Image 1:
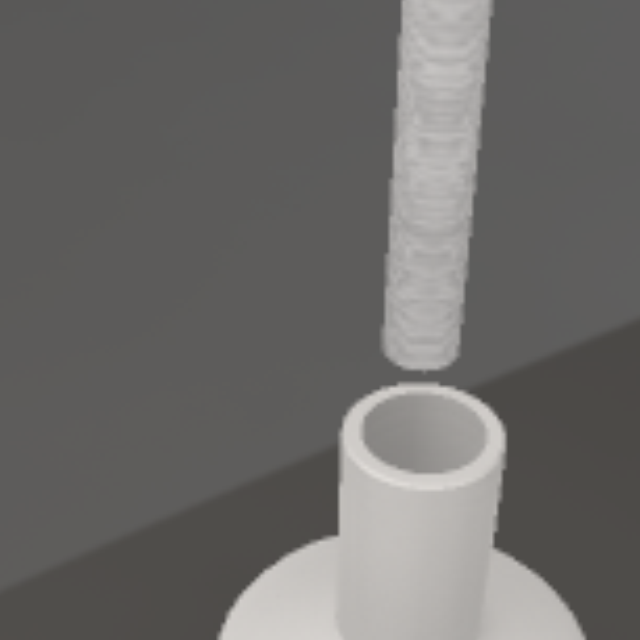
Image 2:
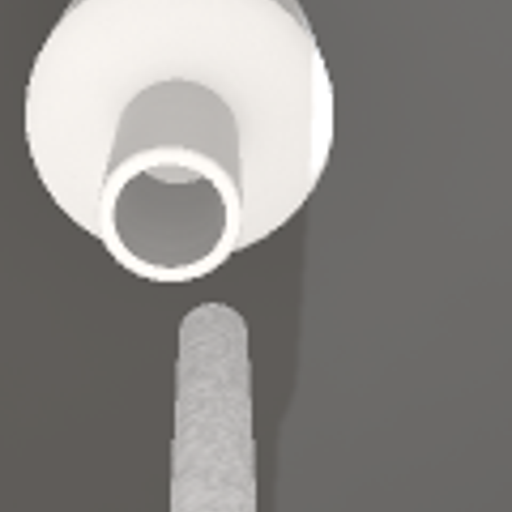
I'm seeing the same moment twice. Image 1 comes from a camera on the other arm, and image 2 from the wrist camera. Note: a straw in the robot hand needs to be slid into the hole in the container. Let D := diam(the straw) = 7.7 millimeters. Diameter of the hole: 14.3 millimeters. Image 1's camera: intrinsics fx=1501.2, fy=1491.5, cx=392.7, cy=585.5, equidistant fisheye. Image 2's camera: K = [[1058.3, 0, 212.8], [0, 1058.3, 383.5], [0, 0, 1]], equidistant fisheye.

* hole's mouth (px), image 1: (424, 432)
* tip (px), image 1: (420, 347)
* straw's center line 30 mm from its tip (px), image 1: (440, 82)
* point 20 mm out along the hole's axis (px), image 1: (436, 287)
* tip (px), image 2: (213, 333)
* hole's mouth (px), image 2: (169, 217)
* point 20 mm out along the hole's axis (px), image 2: (163, 289)
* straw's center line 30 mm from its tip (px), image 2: (213, 497)
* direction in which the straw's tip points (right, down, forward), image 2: [0.00, -0.53, 0.85]
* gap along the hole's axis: 0.0182 m
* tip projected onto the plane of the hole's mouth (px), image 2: (213, 264)
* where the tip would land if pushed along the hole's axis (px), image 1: (410, 481)
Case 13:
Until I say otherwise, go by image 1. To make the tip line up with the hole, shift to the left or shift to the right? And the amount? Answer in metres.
right, 0.0011 m
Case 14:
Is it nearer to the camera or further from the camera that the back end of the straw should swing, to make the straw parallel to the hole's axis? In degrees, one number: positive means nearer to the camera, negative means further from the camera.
0
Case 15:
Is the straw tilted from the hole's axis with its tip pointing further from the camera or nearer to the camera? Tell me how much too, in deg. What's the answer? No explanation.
0 degrees
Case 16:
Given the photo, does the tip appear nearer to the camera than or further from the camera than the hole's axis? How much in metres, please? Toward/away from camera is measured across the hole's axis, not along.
nearer, 0.0085 m
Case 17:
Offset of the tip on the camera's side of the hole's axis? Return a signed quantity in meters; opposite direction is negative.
0.0085
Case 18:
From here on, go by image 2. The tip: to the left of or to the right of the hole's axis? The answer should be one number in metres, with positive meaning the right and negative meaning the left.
0.0058
